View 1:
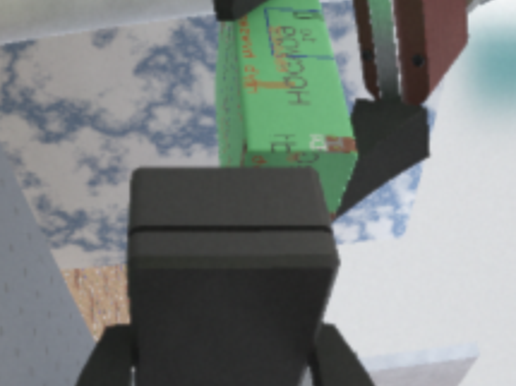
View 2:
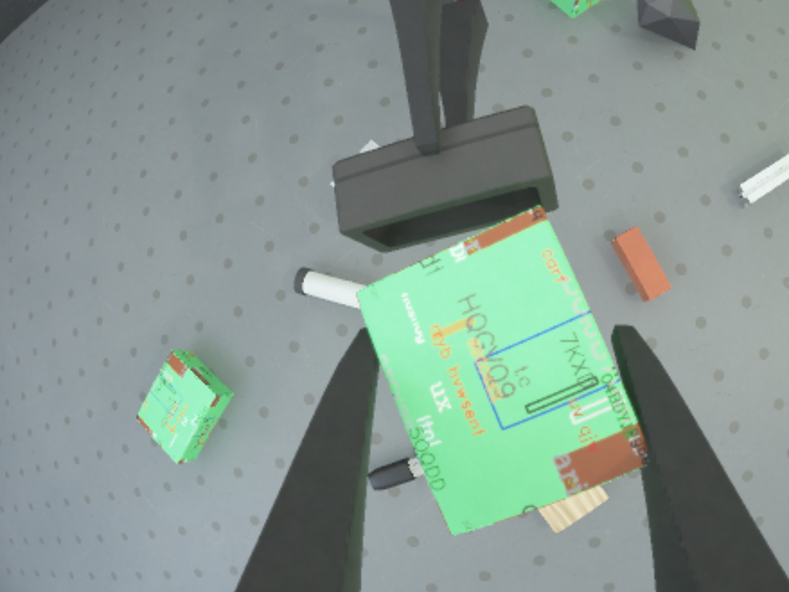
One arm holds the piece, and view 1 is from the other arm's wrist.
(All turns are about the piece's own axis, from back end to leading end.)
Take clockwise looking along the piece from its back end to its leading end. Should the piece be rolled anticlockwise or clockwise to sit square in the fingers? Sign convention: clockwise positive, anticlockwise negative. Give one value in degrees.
16
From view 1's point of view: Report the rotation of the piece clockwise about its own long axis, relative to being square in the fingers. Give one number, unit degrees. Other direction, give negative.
16
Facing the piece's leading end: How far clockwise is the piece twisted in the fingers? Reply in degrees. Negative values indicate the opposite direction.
16
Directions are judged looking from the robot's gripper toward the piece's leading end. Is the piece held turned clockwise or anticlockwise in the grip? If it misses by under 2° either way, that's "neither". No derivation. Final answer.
Anticlockwise
